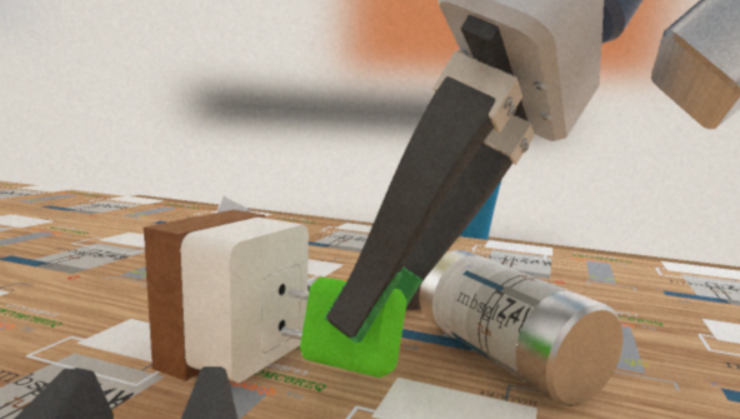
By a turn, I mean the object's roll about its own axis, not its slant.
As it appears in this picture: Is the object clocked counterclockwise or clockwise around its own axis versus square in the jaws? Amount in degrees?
0°
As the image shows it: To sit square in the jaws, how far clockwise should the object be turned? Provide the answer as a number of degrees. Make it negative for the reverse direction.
0
